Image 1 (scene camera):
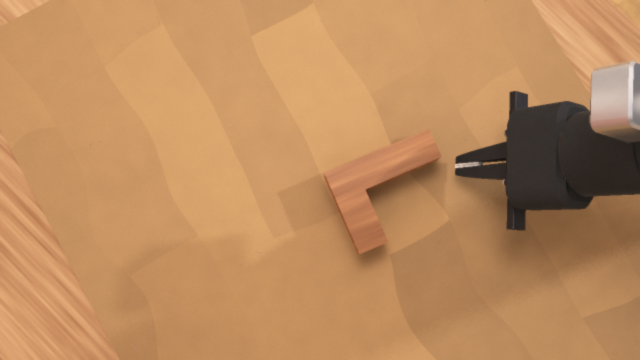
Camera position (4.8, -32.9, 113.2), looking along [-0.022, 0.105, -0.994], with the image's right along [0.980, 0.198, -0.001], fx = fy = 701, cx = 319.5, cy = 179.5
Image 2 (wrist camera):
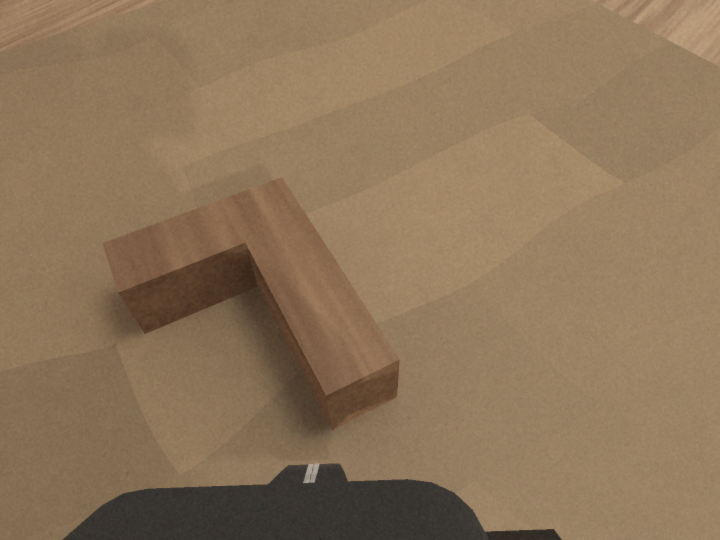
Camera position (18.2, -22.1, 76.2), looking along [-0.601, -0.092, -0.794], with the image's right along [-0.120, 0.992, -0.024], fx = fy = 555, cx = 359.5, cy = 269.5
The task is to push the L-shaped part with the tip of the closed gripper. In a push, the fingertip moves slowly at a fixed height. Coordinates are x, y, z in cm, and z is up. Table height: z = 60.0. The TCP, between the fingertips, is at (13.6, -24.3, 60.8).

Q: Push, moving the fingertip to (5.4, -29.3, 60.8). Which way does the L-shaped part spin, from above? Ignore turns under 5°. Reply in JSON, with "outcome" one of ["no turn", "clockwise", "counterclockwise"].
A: {"outcome": "clockwise"}
